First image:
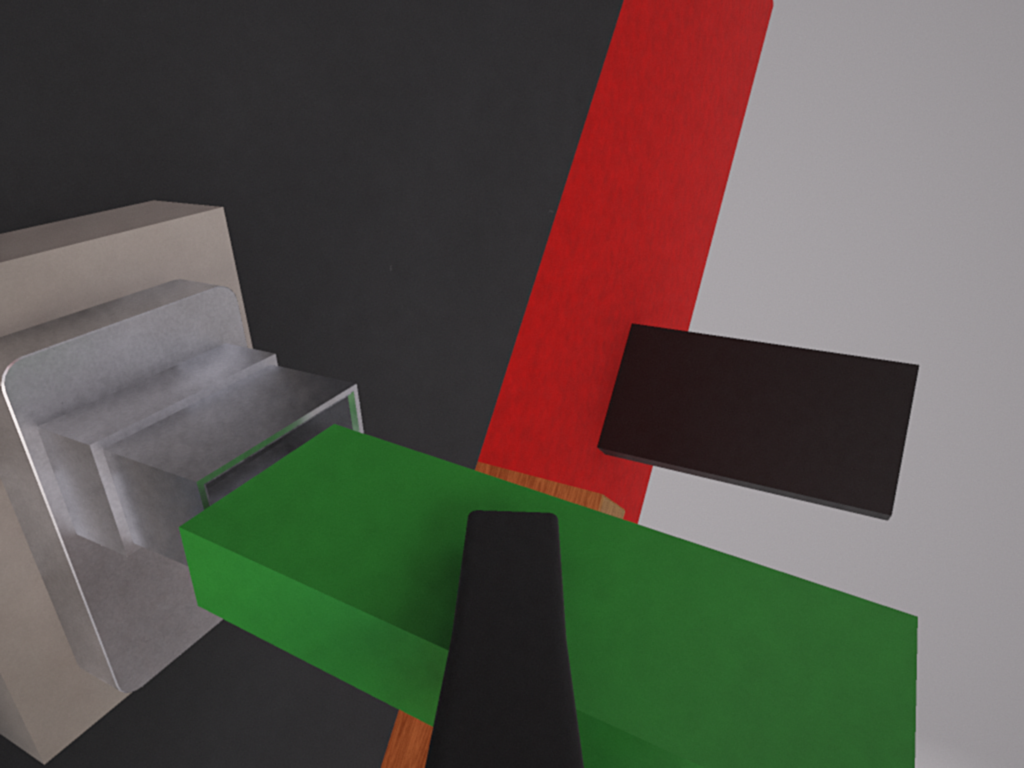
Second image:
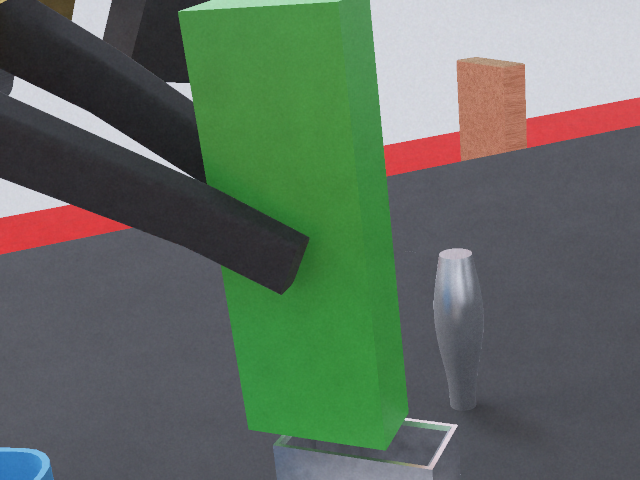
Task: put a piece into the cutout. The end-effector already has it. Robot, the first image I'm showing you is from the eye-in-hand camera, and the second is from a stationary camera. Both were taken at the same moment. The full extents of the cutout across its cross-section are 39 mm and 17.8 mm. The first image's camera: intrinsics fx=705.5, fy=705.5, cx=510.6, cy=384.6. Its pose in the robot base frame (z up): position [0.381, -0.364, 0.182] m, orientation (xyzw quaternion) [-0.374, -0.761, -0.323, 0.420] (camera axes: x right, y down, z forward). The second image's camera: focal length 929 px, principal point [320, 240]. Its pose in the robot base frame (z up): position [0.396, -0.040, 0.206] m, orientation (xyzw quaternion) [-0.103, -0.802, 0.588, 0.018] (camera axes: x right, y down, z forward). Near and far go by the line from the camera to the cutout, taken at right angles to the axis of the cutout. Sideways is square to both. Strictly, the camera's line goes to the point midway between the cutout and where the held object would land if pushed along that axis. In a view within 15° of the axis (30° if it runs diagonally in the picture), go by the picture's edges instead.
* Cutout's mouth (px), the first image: [295, 474]
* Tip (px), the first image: [271, 507]
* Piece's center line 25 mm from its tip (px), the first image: [375, 550]
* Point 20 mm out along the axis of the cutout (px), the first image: [372, 498]
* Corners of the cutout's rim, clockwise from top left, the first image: [209, 486], [351, 396], [361, 465], [230, 565]
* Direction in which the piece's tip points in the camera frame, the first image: [-0.88, -0.24, 0.40]
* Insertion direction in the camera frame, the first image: [-0.88, -0.18, 0.44]
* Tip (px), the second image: [328, 421]
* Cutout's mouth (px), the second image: [365, 435]
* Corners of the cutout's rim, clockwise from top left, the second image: [312, 409], [447, 427], [426, 463], [284, 442]
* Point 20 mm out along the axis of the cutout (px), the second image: [359, 365]
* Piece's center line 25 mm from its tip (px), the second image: [317, 337]
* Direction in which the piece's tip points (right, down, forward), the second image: [0.12, 0.92, 0.37]
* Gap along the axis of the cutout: 3.1 mm
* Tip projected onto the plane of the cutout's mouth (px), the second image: [329, 431]
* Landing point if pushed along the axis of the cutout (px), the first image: [259, 503]

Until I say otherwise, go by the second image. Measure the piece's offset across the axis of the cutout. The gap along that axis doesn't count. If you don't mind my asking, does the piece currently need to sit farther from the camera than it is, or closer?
closer

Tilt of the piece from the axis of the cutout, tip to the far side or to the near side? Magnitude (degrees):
4° to the far side

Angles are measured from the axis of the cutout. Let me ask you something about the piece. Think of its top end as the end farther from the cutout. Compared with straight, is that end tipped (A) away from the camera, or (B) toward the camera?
B

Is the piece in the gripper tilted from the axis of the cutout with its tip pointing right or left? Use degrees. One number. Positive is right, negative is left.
1
